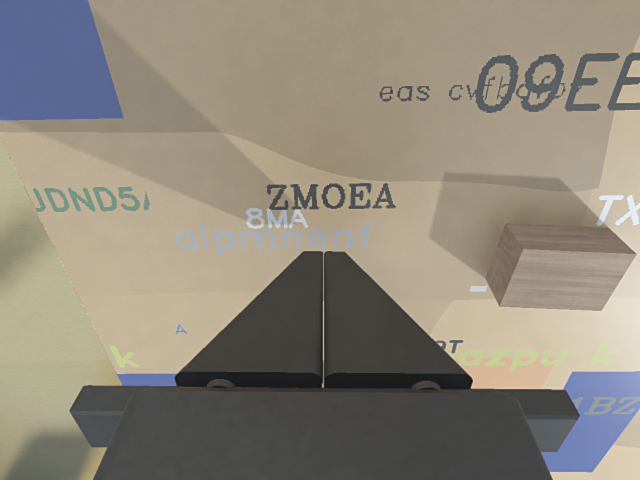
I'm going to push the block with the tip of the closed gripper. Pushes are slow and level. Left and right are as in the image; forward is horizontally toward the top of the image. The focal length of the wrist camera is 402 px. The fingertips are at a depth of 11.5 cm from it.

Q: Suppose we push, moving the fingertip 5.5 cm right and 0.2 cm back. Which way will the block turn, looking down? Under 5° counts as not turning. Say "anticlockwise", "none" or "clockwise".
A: none
